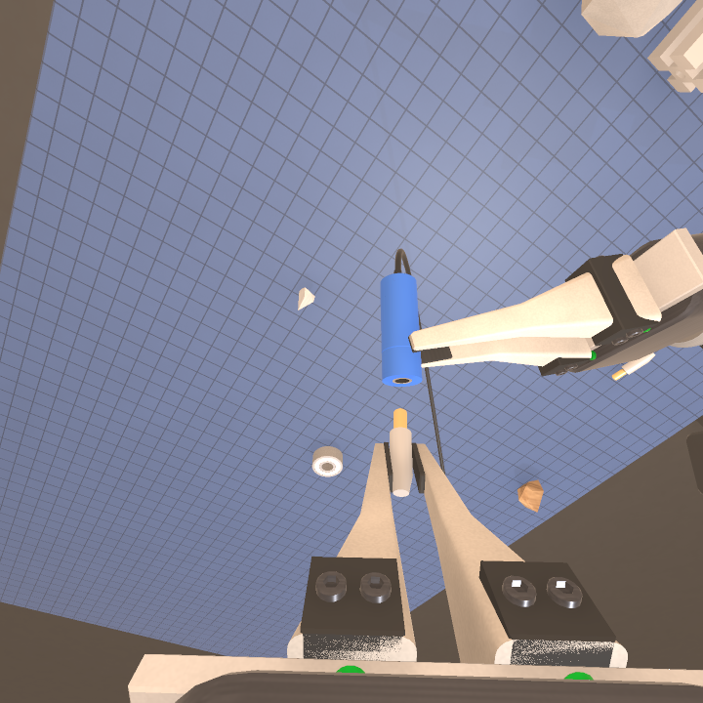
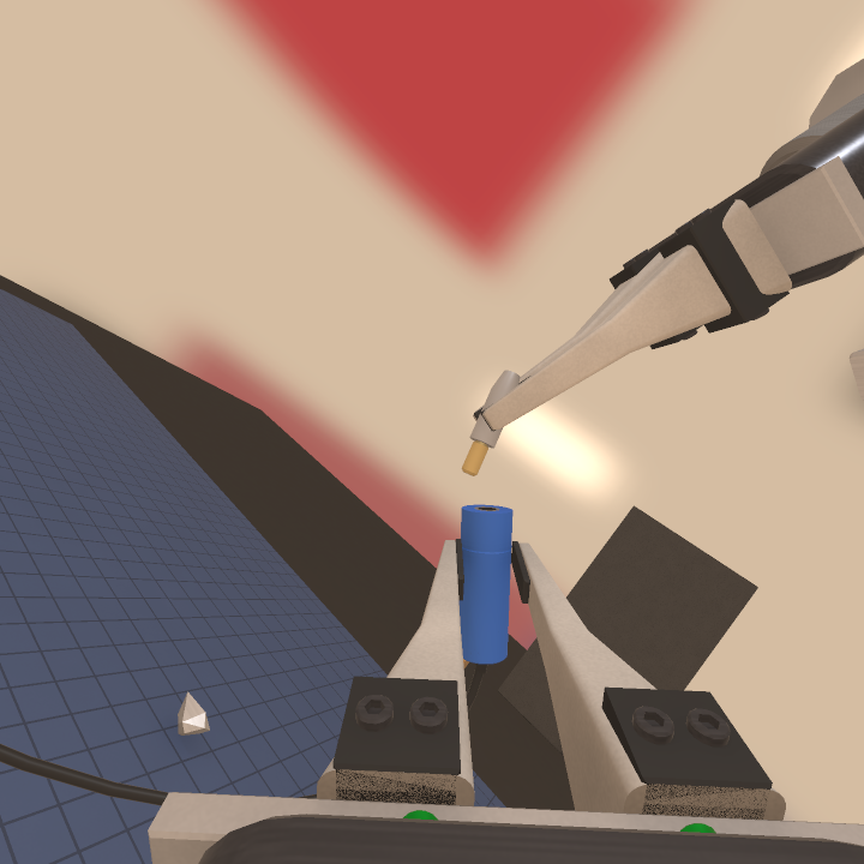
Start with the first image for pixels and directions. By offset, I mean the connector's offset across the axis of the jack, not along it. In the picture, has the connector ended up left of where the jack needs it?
Yes
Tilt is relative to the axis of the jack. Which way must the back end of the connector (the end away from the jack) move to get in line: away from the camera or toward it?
Away from the camera
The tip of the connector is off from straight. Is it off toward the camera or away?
away
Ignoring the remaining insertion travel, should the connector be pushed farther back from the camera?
No.
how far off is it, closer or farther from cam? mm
farther, 6 mm
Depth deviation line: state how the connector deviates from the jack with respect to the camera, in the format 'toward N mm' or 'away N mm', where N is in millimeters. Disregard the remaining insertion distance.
away 6 mm
